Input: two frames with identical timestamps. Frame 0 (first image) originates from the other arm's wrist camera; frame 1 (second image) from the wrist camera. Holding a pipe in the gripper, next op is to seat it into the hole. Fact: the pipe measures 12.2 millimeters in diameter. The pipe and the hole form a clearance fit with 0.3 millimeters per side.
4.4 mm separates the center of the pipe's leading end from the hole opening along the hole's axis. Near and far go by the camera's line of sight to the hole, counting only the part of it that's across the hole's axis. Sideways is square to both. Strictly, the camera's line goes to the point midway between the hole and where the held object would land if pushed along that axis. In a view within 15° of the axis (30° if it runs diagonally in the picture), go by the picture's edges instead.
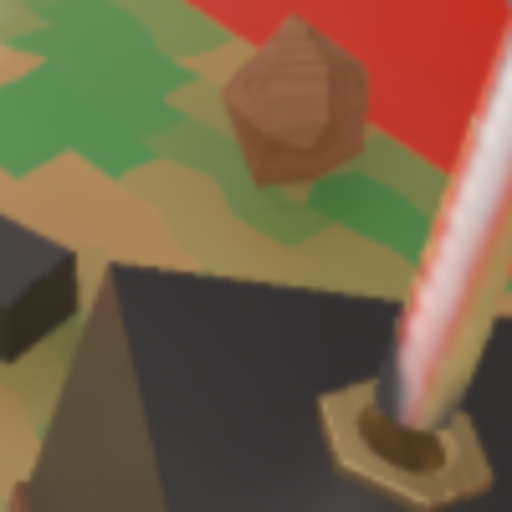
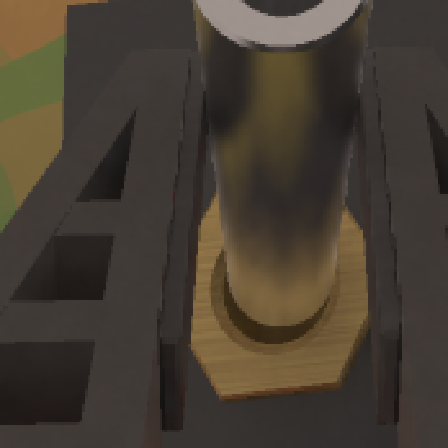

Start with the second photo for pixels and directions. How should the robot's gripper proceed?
Swing the pipe's rear end 9° left, pivoting on its leading end. Shift the pipe 1.4 mm left and 0.6 mm down in the image. Then guide it straight in.
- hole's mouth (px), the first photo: (407, 437)
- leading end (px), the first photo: (412, 407)
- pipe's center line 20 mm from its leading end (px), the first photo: (457, 287)
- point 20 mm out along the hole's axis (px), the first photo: (458, 332)
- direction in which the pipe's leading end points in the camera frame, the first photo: [-0.25, 0.85, 0.46]
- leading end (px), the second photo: (281, 270)
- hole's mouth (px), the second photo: (274, 284)
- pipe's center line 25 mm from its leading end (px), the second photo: (281, 213)
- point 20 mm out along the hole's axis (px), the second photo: (243, 244)
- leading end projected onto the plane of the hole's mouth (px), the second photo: (287, 278)
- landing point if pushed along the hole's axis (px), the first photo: (401, 429)
